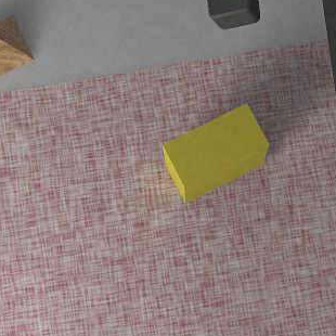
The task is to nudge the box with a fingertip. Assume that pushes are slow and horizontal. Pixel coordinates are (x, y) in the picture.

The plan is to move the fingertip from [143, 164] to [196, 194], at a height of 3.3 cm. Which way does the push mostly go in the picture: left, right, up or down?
right

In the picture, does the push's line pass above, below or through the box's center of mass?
Below it

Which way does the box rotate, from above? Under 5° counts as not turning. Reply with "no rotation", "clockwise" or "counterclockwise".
counterclockwise
